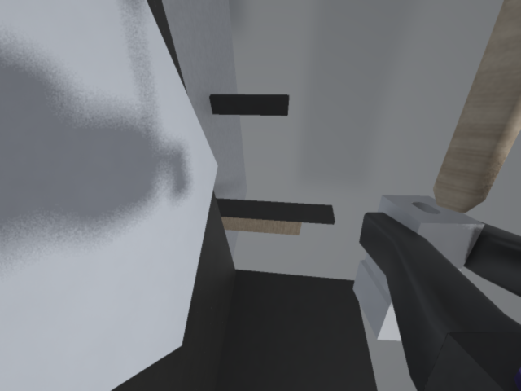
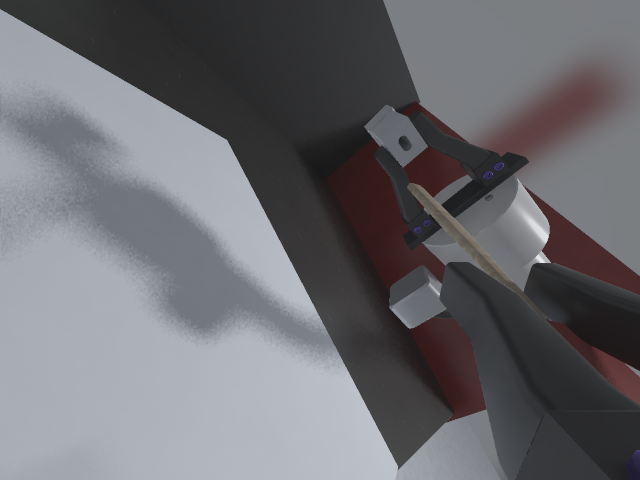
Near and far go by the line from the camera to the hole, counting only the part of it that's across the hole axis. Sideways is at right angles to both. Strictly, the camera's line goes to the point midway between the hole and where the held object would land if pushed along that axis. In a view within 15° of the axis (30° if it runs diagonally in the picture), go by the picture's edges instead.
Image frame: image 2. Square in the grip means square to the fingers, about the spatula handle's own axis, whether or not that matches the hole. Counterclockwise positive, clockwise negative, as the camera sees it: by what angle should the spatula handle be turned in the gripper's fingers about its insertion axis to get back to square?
15°
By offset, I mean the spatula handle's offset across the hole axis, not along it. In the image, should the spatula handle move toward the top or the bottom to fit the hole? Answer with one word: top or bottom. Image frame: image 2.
top
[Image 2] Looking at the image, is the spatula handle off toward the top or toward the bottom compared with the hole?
It's off toward the bottom of the image.
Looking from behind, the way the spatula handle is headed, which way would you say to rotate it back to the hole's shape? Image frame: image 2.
Clockwise.
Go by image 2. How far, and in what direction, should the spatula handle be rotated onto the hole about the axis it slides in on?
29 degrees clockwise
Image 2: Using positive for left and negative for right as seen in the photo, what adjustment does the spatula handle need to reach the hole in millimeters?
+7.3 mm
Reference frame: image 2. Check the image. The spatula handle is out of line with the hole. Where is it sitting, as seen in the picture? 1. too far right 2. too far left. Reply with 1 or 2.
1
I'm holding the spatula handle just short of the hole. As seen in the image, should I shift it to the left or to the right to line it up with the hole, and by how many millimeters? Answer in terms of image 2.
To the left, 7.3 mm
